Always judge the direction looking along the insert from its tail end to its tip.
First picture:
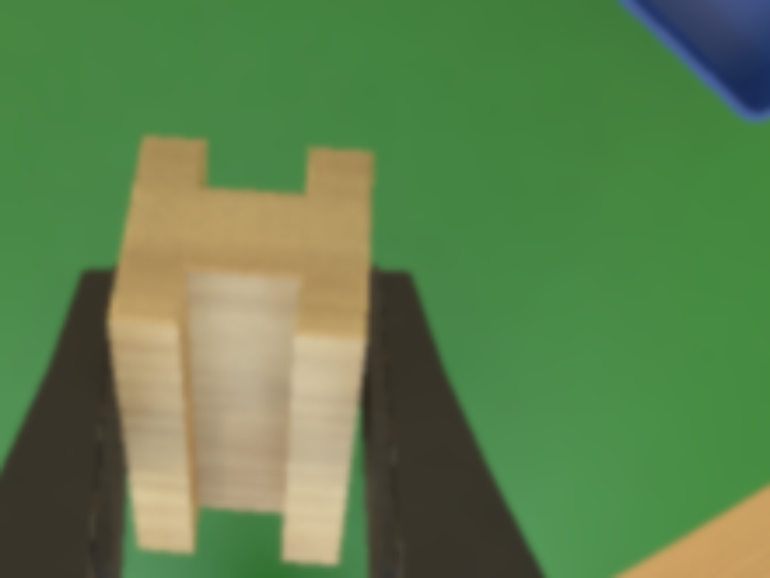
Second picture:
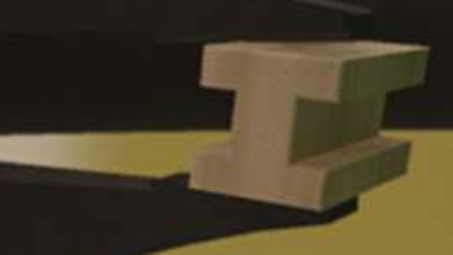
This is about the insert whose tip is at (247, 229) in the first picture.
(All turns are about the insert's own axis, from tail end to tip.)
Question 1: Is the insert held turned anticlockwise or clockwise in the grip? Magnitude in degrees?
Anticlockwise, 5°

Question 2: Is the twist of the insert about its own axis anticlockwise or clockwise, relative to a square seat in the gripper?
Anticlockwise

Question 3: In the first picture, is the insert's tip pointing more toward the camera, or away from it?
Toward
